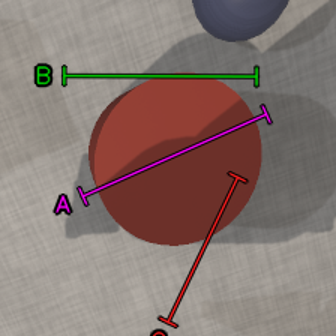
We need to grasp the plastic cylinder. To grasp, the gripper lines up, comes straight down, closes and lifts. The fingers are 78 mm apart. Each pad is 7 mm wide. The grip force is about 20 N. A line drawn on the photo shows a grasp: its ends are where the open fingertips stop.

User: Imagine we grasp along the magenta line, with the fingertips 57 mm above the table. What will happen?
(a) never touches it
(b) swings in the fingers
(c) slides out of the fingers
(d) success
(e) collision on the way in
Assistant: d
